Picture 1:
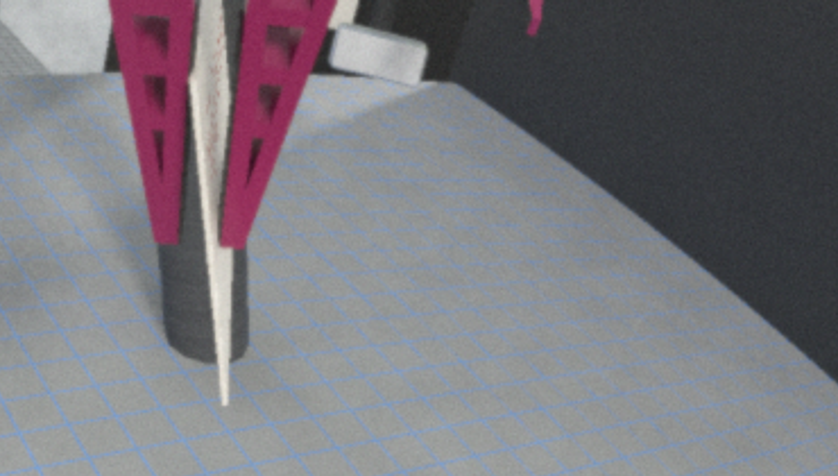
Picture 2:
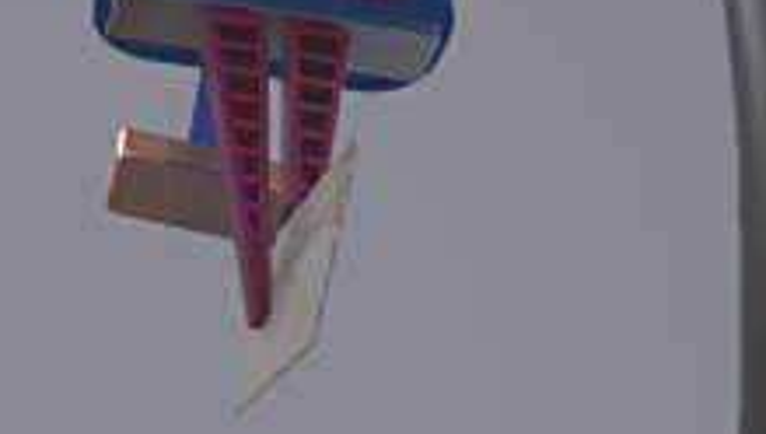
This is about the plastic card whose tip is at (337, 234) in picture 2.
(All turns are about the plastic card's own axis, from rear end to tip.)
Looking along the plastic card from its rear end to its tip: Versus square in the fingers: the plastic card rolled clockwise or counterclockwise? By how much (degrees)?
Counterclockwise, 9°

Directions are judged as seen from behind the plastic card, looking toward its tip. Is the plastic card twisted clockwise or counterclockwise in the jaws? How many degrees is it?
Counterclockwise, 9°
